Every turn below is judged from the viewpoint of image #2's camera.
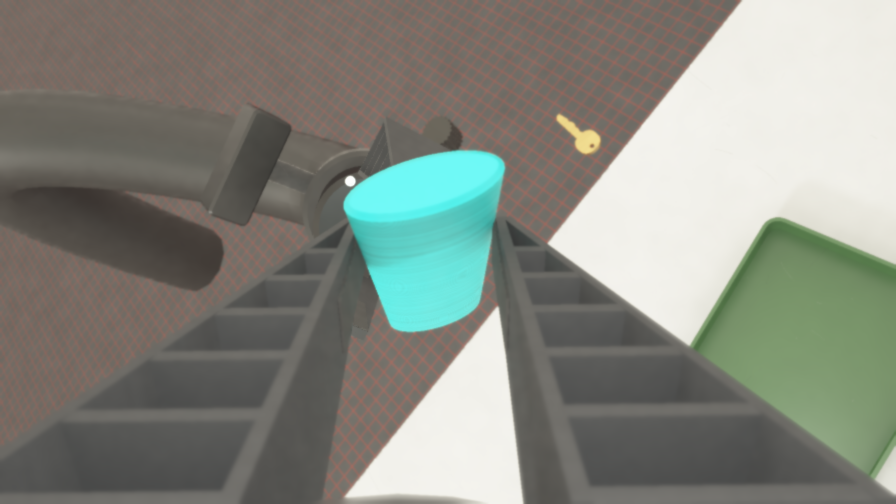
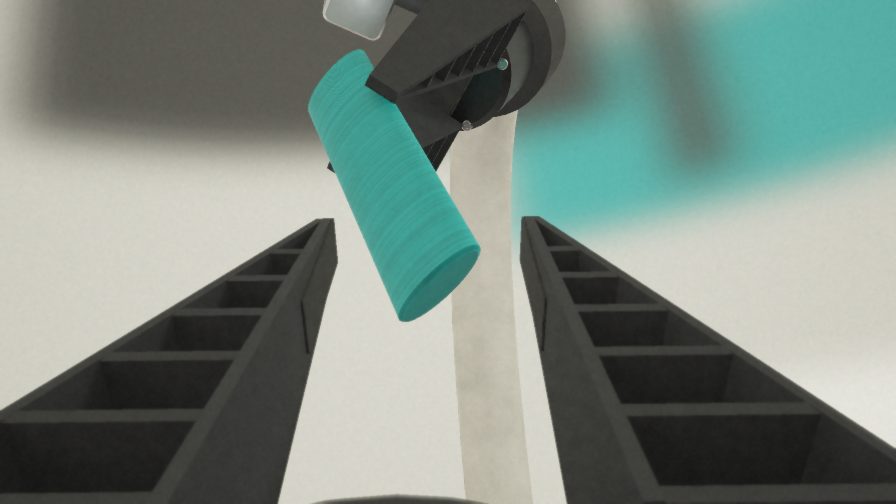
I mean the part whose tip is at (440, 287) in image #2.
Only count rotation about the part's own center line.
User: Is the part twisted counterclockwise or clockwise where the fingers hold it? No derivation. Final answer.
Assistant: Clockwise

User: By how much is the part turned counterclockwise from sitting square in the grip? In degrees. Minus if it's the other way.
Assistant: -16
